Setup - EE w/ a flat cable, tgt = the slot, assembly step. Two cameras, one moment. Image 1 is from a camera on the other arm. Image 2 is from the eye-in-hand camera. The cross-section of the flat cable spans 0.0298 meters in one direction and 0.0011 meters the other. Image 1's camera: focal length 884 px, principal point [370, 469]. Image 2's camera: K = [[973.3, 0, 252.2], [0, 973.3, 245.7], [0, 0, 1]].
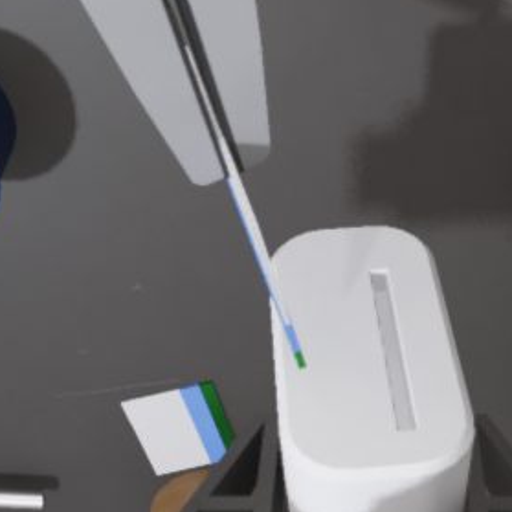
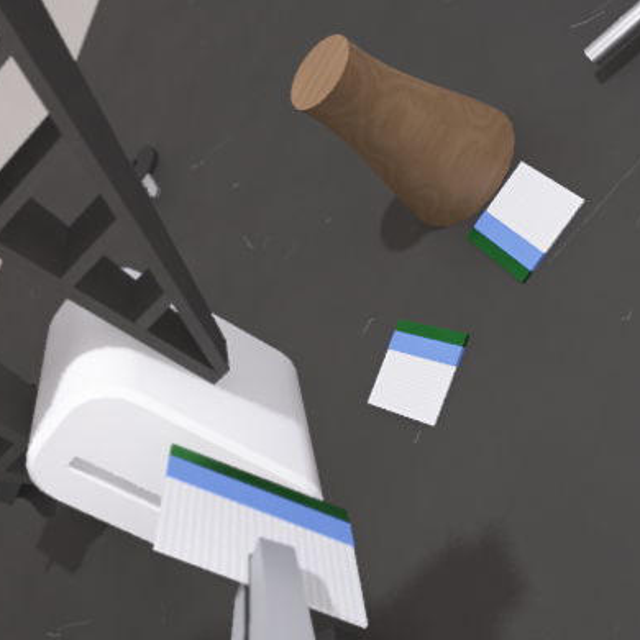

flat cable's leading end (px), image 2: [259, 479]
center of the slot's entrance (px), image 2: [154, 501]

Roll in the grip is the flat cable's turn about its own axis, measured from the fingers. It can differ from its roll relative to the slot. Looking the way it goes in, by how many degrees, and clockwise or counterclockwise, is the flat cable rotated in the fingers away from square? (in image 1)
It's rotated 4° clockwise away from square.

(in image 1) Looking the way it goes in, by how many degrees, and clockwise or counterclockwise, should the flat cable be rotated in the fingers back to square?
It should be rotated 4° counterclockwise back to square.
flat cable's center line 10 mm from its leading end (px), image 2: [260, 513]

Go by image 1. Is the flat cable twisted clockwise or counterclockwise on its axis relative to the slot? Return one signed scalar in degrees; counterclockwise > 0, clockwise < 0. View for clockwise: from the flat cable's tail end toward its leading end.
12
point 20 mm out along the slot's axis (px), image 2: [154, 599]
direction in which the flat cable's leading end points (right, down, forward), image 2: [0.00, -0.27, 0.96]
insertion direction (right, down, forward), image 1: [0.00, 0.61, 0.79]

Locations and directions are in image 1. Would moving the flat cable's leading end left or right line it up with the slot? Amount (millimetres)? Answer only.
right, 16.5 mm

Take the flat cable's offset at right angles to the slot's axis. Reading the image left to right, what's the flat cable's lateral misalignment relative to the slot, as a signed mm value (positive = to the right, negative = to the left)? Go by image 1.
-16.5 mm
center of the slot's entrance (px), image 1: [392, 343]
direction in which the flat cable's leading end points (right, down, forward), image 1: [0.11, 0.43, 0.90]
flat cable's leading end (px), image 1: [270, 284]

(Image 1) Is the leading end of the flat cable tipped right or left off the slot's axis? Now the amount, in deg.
right, 7°
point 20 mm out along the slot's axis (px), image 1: [395, 223]
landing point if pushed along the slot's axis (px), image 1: [273, 309]

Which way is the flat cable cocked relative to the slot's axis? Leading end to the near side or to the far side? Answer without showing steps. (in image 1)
far side

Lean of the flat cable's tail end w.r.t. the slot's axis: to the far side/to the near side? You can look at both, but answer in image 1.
near side
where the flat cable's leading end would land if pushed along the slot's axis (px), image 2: [256, 459]
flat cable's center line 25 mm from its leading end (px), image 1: [223, 148]

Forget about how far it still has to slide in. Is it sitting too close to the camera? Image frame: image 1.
No

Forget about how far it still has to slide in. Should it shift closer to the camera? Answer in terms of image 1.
Yes
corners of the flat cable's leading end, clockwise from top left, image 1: [238, 211], [245, 208], [306, 365], [298, 368]

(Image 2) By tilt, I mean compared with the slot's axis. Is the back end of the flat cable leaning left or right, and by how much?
Left, 4°
